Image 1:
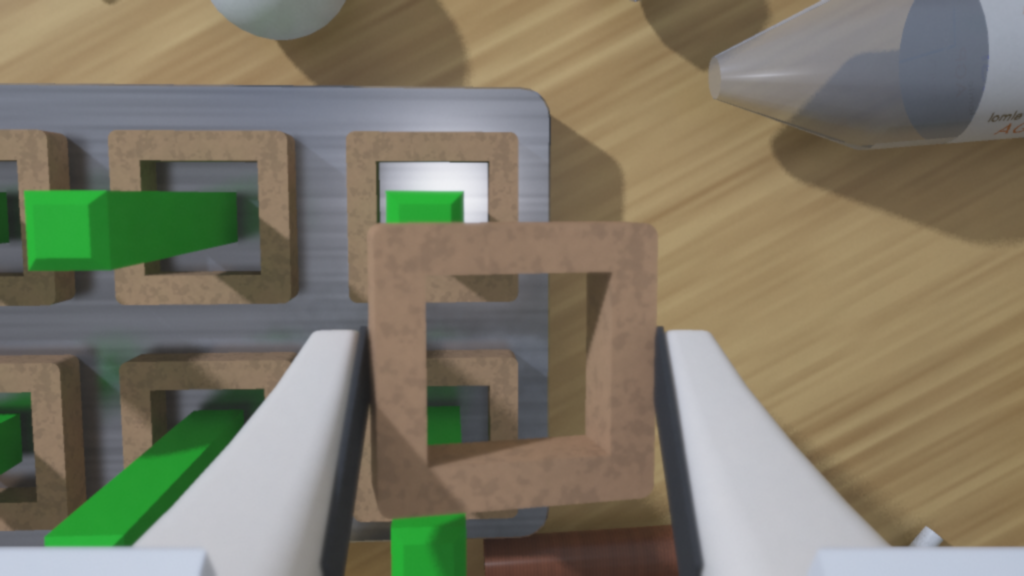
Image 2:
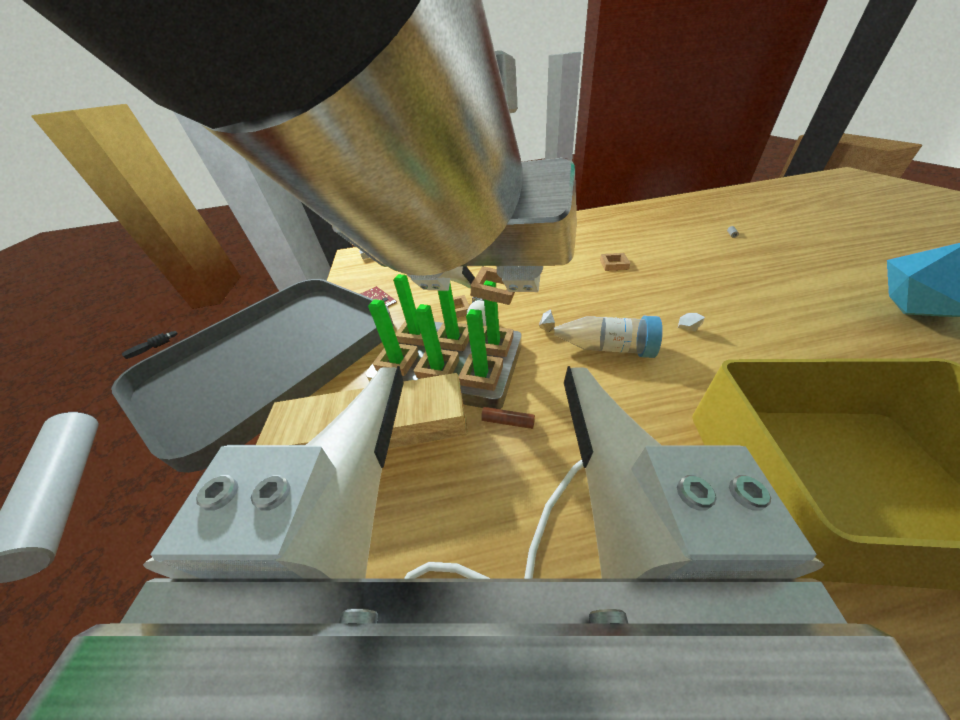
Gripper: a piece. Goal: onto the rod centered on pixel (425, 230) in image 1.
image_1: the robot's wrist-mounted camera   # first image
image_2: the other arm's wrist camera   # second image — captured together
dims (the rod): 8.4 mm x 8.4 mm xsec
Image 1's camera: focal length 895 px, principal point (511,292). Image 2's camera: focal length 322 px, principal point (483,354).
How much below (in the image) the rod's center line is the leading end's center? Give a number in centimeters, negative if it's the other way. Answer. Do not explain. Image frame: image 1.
1.30
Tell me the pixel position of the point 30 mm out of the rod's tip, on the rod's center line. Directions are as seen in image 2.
(485,243)
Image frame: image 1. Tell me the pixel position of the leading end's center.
(502,354)
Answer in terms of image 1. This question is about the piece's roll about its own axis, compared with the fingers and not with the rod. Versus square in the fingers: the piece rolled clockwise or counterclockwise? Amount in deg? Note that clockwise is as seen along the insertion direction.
0.0°
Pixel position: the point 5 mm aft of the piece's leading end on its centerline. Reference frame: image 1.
(513,363)
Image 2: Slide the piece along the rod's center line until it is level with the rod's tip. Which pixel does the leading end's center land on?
(495,292)
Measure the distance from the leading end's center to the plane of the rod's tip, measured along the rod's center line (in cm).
0.24 cm
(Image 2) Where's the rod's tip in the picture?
(489,282)
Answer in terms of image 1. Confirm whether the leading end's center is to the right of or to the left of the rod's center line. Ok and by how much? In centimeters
right, 0.81 cm
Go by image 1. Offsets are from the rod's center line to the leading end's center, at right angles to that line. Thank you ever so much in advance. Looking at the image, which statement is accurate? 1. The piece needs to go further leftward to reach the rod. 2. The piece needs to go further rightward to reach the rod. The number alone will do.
1
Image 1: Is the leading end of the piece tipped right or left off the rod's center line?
left
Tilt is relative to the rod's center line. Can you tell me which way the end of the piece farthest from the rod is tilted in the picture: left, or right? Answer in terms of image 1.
Right
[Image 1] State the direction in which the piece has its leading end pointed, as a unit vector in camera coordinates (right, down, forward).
[-0.23, -0.10, 0.97]
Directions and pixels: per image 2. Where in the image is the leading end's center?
(494,289)
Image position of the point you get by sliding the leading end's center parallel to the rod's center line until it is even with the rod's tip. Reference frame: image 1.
(501,350)
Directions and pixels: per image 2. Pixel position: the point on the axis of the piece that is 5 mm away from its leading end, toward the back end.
(495,283)
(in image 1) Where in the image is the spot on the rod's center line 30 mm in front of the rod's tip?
(414,246)
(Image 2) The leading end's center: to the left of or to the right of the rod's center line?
right
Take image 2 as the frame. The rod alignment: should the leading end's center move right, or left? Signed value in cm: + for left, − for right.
0.37
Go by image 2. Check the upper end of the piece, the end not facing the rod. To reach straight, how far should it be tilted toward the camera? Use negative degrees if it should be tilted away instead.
-2.7°
